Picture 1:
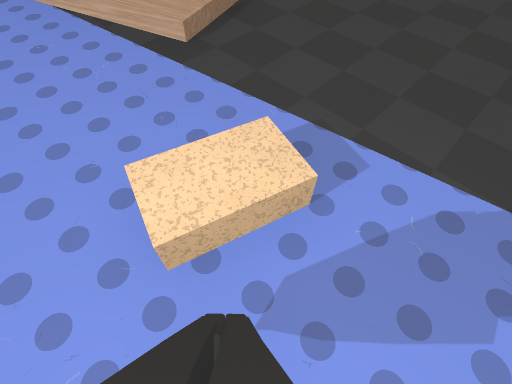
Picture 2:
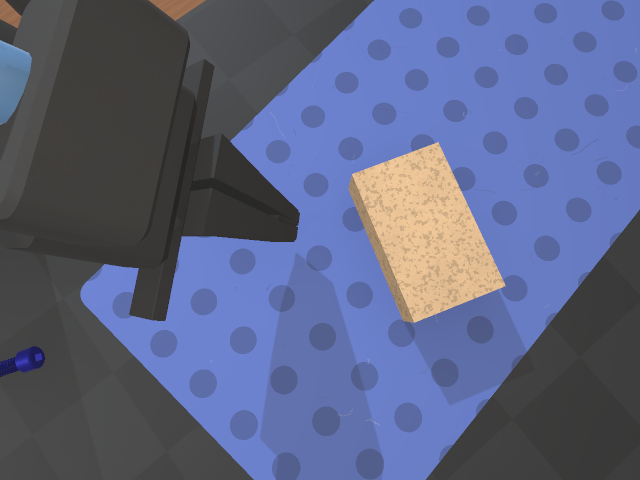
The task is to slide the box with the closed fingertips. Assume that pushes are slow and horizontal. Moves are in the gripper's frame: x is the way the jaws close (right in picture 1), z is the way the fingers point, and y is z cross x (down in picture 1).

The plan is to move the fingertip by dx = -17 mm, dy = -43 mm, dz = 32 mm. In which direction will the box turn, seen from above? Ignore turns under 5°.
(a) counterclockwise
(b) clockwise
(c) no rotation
b

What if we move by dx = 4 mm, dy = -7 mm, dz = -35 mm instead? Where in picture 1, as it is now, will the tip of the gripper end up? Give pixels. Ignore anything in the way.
[227, 377]

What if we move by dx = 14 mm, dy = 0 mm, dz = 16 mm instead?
[261, 316]
